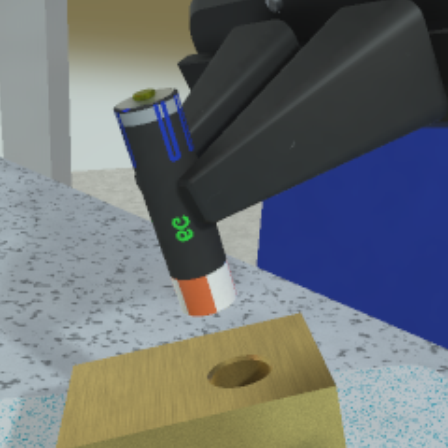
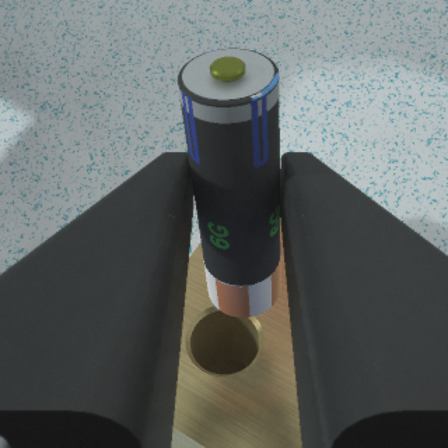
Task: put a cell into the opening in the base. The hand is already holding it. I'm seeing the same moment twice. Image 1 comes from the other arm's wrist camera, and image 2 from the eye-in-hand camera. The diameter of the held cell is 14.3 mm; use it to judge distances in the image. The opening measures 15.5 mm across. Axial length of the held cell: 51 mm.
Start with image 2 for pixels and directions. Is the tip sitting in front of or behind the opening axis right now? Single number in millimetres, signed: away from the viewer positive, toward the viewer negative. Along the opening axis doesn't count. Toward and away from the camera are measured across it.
+1.3

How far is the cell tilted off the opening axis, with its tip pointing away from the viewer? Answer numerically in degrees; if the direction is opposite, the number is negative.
-5

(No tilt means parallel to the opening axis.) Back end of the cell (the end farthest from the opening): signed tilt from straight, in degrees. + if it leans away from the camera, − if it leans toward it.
5°
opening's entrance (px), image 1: x=240, y=370
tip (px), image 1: x=209, y=302
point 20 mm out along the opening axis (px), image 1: x=223, y=300
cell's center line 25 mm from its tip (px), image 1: x=179, y=208
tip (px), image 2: x=244, y=288
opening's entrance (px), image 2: x=224, y=339
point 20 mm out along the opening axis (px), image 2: x=221, y=292
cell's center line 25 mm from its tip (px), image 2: x=237, y=198
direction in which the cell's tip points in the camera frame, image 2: [0.05, 0.73, 0.68]
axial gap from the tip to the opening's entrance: 19.0 mm
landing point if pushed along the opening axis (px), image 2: x=244, y=332
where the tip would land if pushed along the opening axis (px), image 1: x=225, y=368
